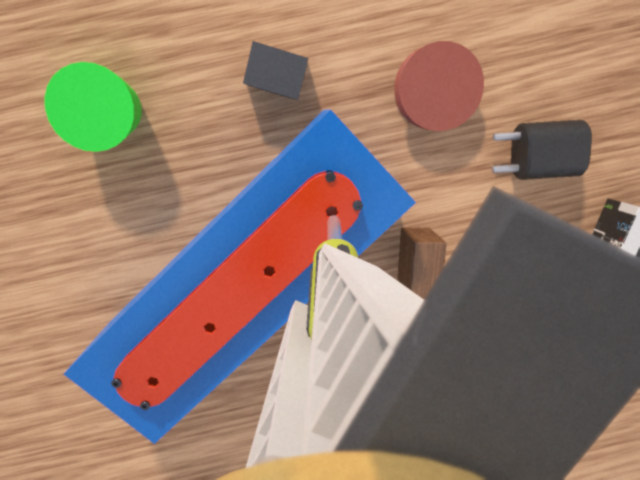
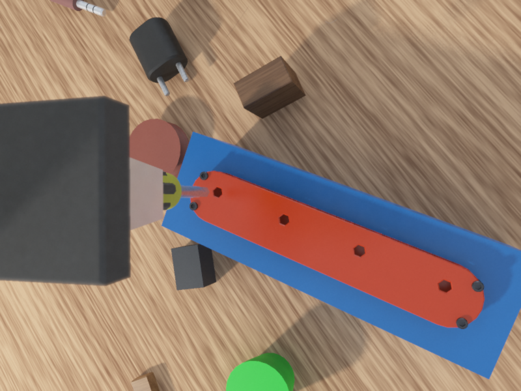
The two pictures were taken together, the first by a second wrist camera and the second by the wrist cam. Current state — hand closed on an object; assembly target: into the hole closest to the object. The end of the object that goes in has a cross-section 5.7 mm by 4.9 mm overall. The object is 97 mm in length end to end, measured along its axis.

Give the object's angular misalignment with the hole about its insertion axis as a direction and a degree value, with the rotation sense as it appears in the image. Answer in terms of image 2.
anticlockwise 21 deg
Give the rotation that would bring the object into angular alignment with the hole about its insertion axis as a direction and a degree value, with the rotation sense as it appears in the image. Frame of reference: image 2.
clockwise 21 deg
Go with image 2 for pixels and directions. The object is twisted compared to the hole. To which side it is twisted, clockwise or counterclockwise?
Counterclockwise
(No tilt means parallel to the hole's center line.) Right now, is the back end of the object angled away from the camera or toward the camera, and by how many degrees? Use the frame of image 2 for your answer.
Toward the camera, 6 degrees
